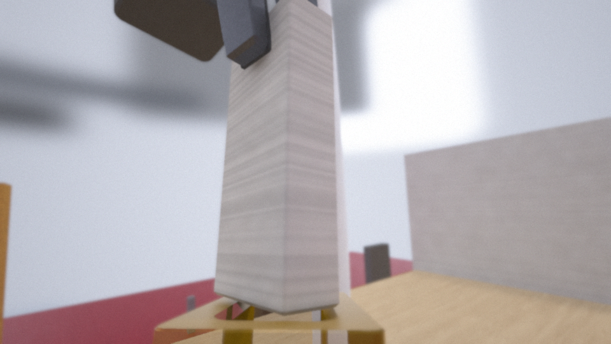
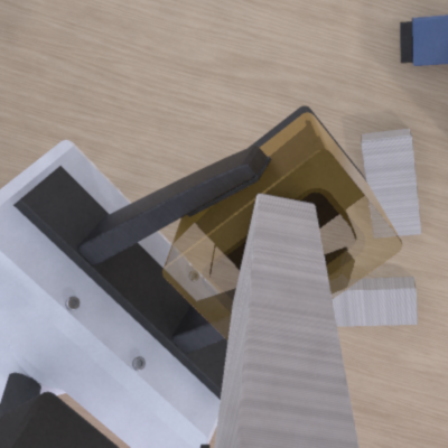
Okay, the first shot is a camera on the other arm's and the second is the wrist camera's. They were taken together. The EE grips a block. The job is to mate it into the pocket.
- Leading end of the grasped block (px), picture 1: [269, 300]
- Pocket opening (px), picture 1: [283, 303]
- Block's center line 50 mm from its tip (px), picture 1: [275, 116]
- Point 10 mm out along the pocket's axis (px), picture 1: [284, 261]
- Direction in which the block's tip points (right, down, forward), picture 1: [0.00, 0.97, -0.26]
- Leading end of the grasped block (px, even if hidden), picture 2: [272, 255]
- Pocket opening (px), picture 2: [283, 259]
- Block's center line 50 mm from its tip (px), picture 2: [271, 399]
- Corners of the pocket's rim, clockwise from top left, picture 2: [204, 276], [318, 190], [362, 243], [251, 324]
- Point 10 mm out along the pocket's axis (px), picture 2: [285, 279]
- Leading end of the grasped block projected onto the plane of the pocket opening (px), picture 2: [272, 253]
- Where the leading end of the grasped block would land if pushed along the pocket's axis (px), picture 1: [269, 303]
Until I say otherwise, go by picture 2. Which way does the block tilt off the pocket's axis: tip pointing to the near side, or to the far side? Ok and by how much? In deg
Near side, 1°
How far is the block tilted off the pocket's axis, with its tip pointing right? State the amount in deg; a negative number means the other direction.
2
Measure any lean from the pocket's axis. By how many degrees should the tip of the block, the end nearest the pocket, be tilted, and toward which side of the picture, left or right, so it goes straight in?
2° to the left
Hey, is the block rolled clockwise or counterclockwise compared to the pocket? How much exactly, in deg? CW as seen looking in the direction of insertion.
Counterclockwise, 39°
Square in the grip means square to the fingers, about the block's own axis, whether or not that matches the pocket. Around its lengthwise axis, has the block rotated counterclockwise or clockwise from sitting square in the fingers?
Clockwise
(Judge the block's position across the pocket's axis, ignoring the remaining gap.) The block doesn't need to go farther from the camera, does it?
Yes, it does.
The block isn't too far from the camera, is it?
No, it isn't.
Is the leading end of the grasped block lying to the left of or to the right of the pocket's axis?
Left
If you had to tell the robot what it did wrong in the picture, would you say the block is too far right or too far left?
I'd say it's too far left.
